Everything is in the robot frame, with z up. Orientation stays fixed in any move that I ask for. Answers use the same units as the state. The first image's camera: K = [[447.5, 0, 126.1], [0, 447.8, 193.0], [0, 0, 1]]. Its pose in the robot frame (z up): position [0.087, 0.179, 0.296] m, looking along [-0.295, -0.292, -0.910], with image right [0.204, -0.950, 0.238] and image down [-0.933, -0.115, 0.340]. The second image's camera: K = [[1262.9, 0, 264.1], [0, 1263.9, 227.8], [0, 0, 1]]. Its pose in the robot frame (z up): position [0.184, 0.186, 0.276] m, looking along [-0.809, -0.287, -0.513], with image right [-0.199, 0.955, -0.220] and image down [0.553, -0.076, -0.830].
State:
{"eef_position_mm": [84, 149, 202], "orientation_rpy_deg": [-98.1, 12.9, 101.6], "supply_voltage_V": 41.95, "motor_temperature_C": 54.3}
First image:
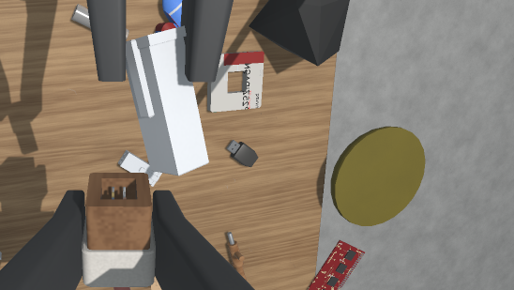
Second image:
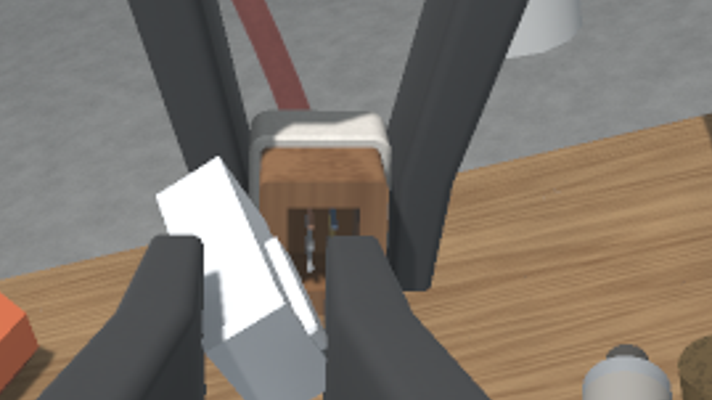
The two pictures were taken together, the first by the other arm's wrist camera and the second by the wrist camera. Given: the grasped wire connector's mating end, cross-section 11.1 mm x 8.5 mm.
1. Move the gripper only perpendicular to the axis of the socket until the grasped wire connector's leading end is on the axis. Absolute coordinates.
[83, 160, 189]
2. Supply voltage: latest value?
41.95 V
